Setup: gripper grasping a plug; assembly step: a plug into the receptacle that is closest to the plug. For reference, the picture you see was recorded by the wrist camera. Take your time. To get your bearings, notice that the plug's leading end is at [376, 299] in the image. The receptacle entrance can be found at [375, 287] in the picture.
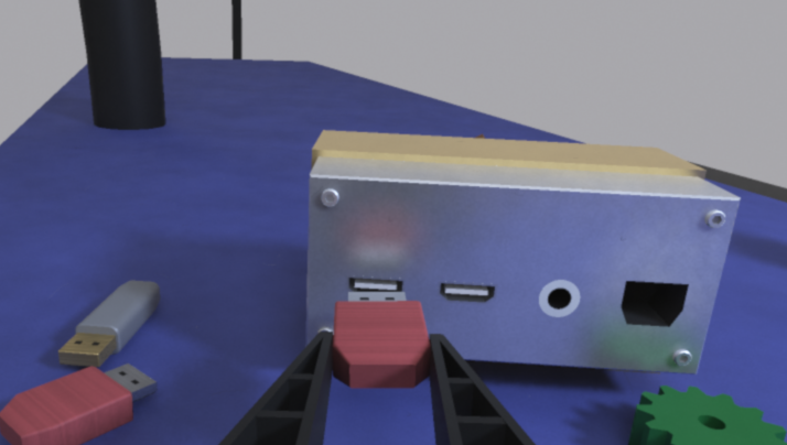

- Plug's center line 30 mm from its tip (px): [381, 362]
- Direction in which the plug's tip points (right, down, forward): [0.00, -0.35, 0.94]
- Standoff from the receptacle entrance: 11.3 mm
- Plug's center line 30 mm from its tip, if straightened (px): [374, 358]
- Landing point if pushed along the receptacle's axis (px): [376, 282]
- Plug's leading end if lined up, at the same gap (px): [374, 305]

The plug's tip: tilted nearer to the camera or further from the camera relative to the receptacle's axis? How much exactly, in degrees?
Nearer, 1.3°

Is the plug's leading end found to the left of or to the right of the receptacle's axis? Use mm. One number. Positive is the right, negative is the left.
0.3

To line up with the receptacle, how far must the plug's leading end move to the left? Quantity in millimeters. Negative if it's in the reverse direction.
0.3

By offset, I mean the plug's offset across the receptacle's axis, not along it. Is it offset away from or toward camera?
Toward

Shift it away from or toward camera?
Away

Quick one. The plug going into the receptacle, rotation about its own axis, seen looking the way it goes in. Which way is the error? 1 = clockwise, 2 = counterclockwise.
2

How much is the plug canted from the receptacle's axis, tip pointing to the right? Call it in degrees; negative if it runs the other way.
-2.8

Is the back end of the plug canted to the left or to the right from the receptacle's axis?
Right
